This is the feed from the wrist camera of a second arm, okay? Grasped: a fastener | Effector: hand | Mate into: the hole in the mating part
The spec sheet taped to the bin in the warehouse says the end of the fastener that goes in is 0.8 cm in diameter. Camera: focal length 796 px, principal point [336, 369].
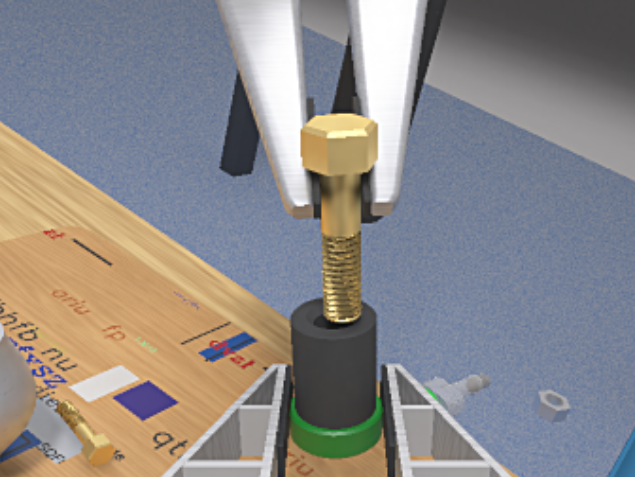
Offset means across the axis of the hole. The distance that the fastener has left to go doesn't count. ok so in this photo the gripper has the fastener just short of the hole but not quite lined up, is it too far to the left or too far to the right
too far to the right
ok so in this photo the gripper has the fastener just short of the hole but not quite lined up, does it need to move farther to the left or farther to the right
farther to the left
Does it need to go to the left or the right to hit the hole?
left
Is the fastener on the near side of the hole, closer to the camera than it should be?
Yes
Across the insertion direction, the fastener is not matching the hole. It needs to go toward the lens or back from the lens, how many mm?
Back from the lens, 3.7 mm.
